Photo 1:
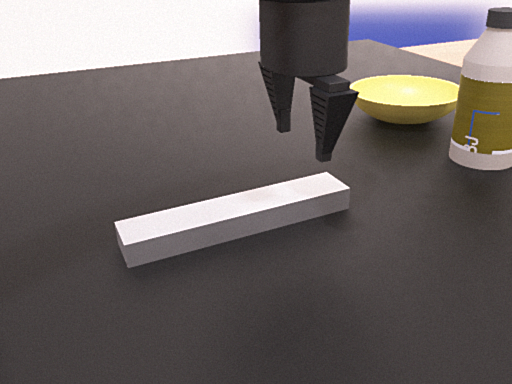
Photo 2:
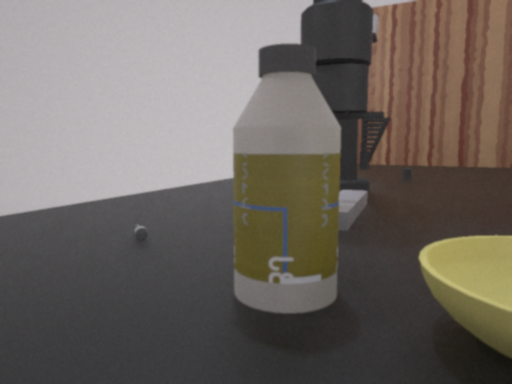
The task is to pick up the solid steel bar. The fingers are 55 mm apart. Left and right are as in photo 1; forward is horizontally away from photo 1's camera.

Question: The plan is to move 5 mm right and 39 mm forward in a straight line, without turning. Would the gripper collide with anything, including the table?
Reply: No
